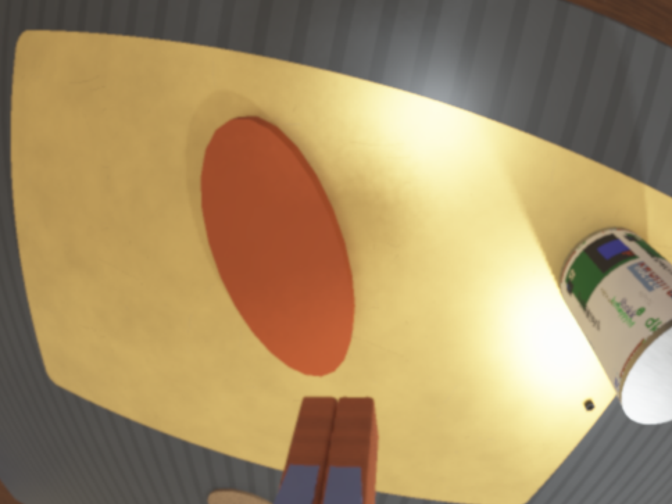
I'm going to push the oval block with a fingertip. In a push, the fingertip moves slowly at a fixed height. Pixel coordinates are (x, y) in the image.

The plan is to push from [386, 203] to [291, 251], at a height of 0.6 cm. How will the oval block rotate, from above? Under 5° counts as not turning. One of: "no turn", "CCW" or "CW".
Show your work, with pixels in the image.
In the image, it goes mostly left.
The center of mass is at [280, 259].
The push's line passes through the center of mass.
Pushing left, through the center of mass, slides it with almost no turn.
Answer: no turn
